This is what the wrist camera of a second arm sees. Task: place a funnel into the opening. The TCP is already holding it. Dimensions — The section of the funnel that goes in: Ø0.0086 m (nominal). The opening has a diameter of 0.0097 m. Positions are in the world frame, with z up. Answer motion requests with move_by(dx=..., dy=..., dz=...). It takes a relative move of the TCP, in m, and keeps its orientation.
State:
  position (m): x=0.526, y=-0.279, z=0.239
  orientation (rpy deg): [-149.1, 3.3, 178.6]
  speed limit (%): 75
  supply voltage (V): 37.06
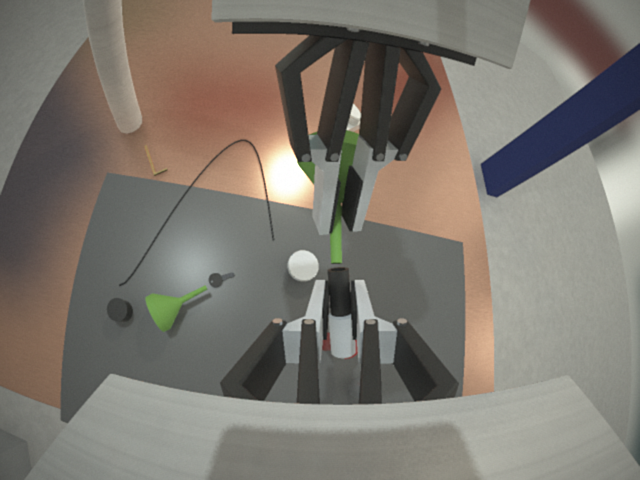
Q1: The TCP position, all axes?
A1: x=0.526, y=-0.279, z=0.239
